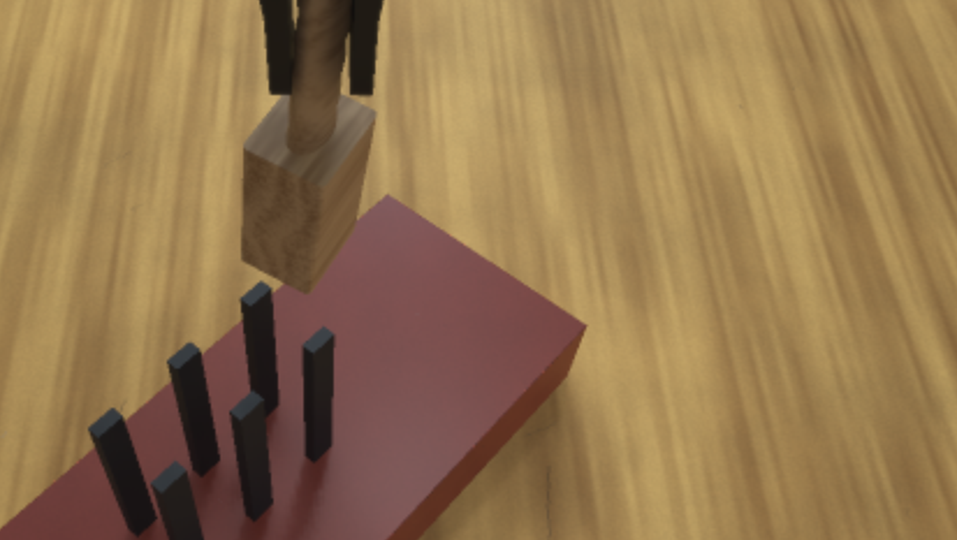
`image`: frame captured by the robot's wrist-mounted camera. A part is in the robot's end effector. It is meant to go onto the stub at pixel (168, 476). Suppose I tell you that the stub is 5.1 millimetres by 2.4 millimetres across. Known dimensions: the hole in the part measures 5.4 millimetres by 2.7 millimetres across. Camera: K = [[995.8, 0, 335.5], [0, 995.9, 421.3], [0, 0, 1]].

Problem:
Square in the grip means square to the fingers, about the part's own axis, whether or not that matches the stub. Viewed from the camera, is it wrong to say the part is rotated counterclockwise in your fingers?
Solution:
Yes
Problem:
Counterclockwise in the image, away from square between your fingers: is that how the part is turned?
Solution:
No
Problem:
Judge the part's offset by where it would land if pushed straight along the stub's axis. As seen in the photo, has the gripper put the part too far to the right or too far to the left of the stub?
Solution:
It has put it too far to the right.
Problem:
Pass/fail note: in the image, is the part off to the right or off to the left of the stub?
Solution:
Off to the right
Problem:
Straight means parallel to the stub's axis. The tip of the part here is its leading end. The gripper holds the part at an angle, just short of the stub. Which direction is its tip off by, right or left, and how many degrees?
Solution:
Left, 4 degrees
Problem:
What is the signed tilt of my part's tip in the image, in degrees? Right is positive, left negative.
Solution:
-4°
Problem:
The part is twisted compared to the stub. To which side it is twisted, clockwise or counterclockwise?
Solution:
Counterclockwise
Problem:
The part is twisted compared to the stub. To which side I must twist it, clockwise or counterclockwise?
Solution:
Clockwise
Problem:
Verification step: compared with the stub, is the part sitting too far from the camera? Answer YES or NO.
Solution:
YES
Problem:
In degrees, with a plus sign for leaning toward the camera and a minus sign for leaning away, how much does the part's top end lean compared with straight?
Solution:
+5°
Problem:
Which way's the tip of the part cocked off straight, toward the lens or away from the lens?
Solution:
Away
